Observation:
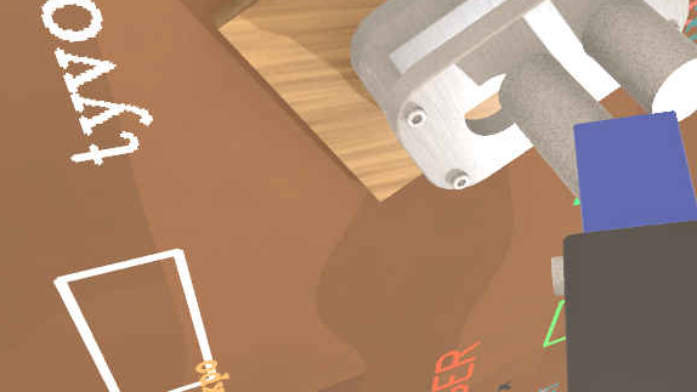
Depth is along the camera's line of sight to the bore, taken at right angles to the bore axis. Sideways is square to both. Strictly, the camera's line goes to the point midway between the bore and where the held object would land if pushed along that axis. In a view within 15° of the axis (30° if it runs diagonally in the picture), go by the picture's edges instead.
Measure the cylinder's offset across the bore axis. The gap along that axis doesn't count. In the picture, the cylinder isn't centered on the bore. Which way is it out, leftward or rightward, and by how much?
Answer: Rightward, 8 mm

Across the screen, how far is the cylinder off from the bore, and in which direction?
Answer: 8 mm to the right
